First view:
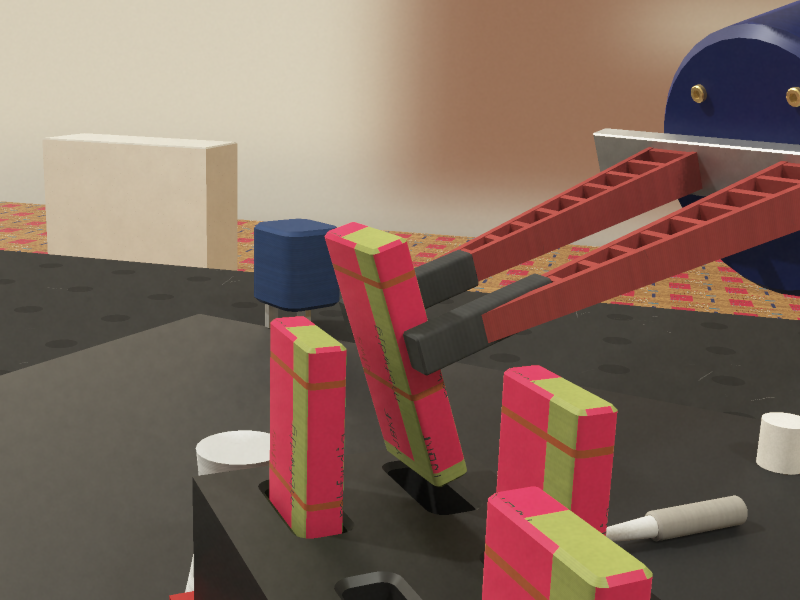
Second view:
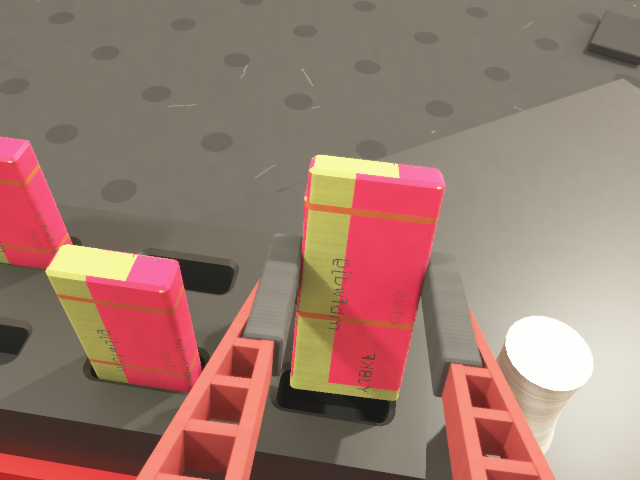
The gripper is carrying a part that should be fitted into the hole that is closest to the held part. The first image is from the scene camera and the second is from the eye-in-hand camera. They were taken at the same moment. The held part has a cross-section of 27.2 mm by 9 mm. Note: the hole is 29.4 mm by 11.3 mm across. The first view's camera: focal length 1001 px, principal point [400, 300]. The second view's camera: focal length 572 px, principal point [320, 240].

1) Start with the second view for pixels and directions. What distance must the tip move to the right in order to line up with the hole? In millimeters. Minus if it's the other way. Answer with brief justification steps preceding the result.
Tip at [343, 384], hole at [333, 392]
Gap along the axis ≈ 4.9 mm
Pushed straight in, it lands at [342, 393]
Its miss has a component of 8.7 px to the right
Scale that way ≈ 3.85 px/mm
Offset = 8.7 / 3.85 = 2.3 mm
So: -2.3

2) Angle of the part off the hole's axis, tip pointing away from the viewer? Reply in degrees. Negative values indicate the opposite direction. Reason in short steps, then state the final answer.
If it were straight, the part would be seen about 28° from end-on
It's seen about 46° from end-on
Its rear end leans 46 - 28 = 18° away from the viewer, so its tip points toward the viewer
So: -18

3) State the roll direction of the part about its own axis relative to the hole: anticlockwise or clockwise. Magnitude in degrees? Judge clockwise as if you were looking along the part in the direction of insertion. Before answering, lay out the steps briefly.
Across its tip, its midline runs from [294, 378] to [393, 390]
Matched to the hole, that would run from [294, 376] to [393, 392]
So it's rolled about 3° anticlockwise
So: 3 degrees anticlockwise
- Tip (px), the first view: [426, 462]
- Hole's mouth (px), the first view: [430, 484]
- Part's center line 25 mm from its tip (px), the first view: [401, 371]
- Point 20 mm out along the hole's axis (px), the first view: [433, 406]
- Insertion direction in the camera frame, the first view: [-0.04, 0.97, 0.23]
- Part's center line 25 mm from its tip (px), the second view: [356, 305]
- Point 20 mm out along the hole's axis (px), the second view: [338, 352]
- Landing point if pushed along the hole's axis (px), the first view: [425, 481]

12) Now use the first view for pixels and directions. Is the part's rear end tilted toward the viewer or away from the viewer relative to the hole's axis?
Toward

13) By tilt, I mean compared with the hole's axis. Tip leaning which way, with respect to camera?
Away from the camera.

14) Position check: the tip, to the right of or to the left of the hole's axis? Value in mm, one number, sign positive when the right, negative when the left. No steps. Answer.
-1.2

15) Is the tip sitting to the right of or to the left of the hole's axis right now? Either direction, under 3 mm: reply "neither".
neither
